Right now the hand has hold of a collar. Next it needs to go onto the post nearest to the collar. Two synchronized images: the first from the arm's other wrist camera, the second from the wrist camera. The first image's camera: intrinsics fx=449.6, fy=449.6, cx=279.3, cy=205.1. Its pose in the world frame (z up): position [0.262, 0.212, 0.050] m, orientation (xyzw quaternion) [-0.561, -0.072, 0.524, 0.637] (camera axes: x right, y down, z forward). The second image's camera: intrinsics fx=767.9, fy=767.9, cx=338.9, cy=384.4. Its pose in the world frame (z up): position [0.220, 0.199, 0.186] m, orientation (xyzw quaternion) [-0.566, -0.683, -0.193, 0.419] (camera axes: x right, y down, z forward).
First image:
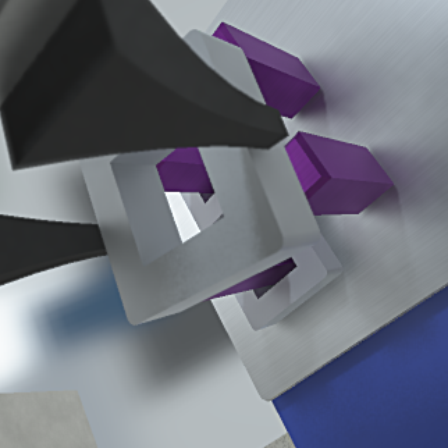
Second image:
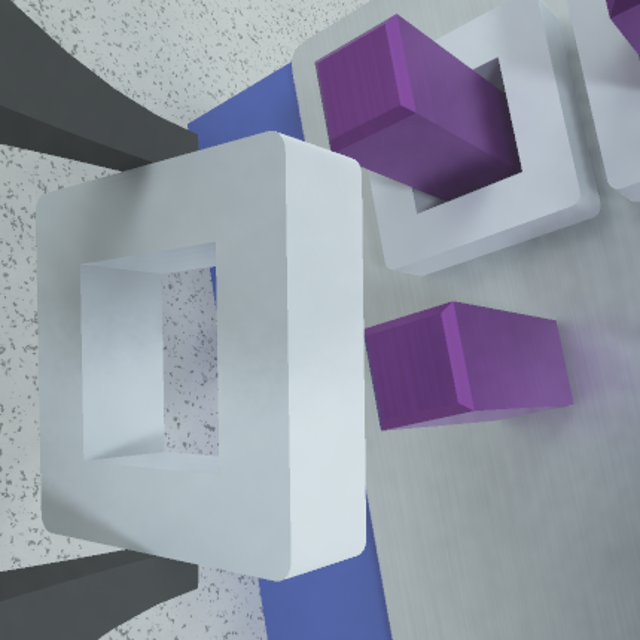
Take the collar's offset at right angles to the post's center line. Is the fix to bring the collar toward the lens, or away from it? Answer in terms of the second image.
Toward the lens, 6.9 mm.
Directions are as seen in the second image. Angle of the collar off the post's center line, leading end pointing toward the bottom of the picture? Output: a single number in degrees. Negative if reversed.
-1
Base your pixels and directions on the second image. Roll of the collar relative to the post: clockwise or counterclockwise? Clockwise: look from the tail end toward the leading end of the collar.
Clockwise
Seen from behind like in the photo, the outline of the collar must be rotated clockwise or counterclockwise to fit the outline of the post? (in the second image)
counterclockwise
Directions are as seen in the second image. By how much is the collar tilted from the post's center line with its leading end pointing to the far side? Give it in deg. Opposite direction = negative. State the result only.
-2
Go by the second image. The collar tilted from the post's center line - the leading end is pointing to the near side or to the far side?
Near side
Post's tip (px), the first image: [291, 173]
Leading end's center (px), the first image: [205, 187]
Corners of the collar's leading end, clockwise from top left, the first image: [120, 149], [240, 43], [324, 240], [175, 314]
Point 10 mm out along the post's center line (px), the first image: [273, 171]
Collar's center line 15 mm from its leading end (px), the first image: [161, 186]
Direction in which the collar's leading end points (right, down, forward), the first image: [0.56, -0.02, 0.83]
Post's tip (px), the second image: [410, 367]
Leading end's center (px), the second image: [224, 361]
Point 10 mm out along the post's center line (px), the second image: [382, 366]
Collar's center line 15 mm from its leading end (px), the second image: [144, 361]
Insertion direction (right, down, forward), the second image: [0.59, 0.00, 0.81]
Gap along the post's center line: 43.7 mm
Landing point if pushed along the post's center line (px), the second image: [380, 366]
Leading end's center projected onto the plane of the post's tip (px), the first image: [297, 191]
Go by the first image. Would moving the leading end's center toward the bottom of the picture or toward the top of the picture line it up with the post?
Up
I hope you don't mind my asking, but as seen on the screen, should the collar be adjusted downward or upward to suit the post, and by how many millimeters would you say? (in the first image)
Upward, 6.1 mm
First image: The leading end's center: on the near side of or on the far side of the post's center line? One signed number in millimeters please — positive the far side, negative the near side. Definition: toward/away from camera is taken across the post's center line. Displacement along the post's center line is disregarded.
-3.3
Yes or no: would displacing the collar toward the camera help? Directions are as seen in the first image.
No
